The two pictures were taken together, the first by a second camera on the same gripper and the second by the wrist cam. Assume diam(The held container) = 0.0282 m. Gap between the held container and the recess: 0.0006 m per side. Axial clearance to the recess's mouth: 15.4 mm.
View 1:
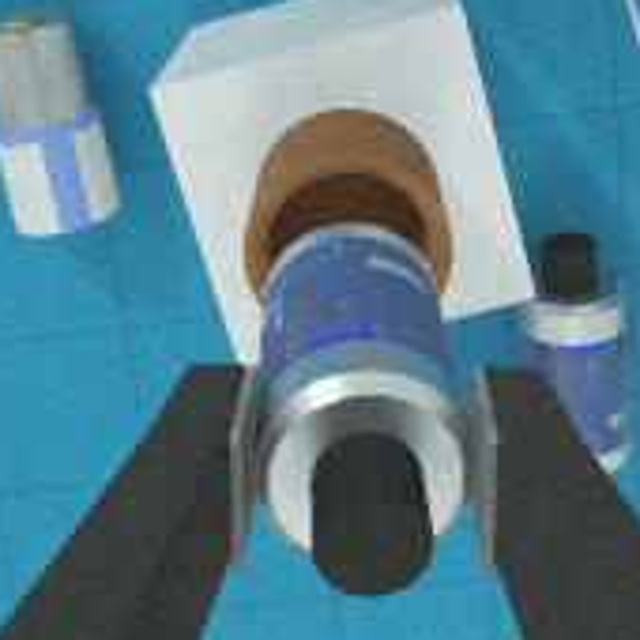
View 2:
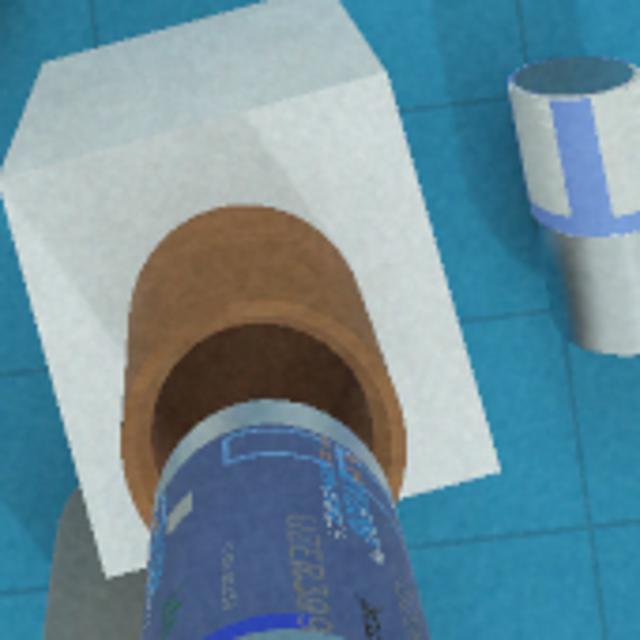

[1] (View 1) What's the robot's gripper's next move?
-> Tilt the held container's rear end 2.2 deg to the left and 3.0 deg nearer to the camera, pivoting on its leading end. Shift the held container 1.1 mm nearer to the camera. Then guide it straight in.
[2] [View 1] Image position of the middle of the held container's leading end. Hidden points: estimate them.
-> [349, 297]
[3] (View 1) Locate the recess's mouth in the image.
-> [348, 254]
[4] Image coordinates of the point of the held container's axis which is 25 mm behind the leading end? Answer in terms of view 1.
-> [357, 378]
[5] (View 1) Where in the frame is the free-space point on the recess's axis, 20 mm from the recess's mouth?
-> [348, 302]
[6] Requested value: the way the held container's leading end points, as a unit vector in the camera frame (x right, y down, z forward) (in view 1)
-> [-0.06, -0.29, 0.96]
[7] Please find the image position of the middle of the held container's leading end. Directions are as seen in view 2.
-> [273, 517]
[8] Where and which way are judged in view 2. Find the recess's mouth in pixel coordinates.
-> [263, 445]
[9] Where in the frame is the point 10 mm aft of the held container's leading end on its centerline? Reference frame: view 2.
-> [278, 575]
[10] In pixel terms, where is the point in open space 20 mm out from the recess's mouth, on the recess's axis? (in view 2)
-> [278, 554]
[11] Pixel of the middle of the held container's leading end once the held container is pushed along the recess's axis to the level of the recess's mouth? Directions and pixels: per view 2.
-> [262, 436]
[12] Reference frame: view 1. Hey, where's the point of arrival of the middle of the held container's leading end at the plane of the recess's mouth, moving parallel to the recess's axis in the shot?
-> [349, 260]
